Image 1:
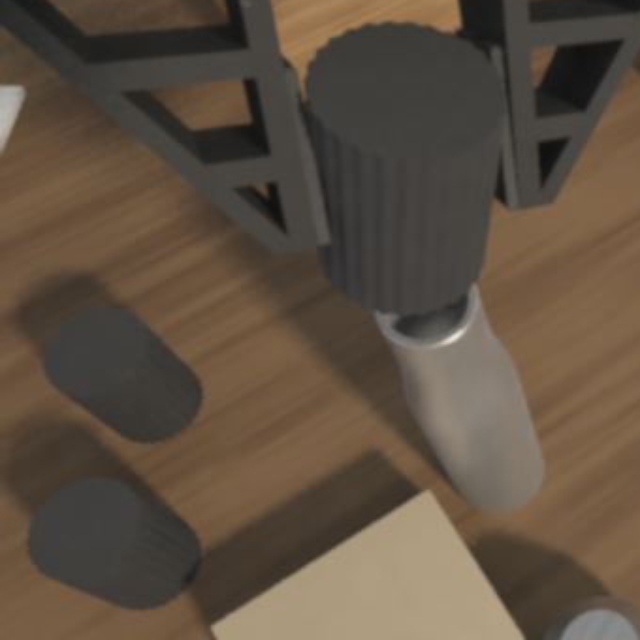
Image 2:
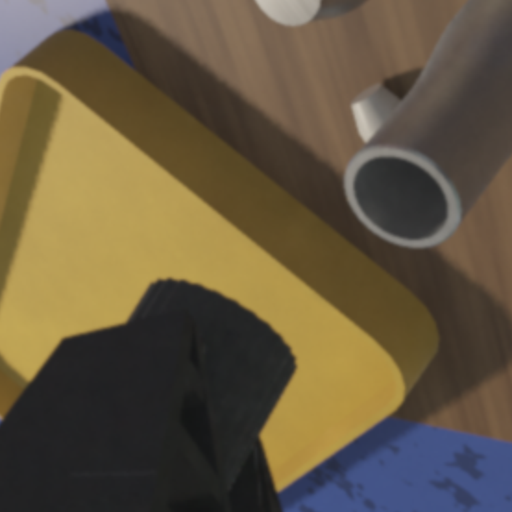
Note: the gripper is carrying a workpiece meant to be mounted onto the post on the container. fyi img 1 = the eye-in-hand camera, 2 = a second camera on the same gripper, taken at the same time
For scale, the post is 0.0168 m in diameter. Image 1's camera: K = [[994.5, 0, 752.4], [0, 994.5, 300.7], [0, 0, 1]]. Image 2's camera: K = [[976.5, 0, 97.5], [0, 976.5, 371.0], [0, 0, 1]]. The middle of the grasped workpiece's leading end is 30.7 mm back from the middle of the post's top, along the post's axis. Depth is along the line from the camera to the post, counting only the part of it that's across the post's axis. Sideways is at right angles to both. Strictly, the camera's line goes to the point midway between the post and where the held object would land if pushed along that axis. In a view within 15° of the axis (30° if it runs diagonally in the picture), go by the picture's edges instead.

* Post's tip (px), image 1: [426, 302]
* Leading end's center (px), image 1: [403, 249]
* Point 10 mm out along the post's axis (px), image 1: [413, 272]
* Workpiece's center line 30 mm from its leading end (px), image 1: [408, 93]
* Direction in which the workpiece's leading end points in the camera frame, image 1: [-0.29, 0.55, 0.78]
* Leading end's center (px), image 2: [220, 330]
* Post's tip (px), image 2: [399, 199]
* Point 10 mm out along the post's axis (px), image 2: [363, 244]
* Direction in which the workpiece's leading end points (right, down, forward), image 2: [0.52, -0.81, 0.27]
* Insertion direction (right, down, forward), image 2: [0.61, -0.67, 0.43]
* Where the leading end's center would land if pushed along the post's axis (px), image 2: [341, 188]
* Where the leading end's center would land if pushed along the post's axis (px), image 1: [445, 345]
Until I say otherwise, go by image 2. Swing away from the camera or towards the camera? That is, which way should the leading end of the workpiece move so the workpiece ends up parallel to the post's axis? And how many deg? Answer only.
Away, 11°
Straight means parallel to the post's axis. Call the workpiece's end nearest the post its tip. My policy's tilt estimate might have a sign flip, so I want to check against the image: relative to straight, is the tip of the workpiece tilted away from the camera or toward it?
The tip is tilted toward the camera.
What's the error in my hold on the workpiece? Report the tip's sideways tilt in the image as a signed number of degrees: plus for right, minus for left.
-8°
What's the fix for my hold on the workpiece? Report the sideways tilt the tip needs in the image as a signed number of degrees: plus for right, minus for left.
8°
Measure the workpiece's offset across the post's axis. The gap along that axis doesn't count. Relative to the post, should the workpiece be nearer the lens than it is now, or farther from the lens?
Nearer
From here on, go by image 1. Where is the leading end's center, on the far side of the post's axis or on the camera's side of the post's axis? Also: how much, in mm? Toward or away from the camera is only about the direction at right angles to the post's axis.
Camera's side, 8.8 mm
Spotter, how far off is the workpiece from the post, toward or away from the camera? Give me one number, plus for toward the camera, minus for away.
+8.8 mm
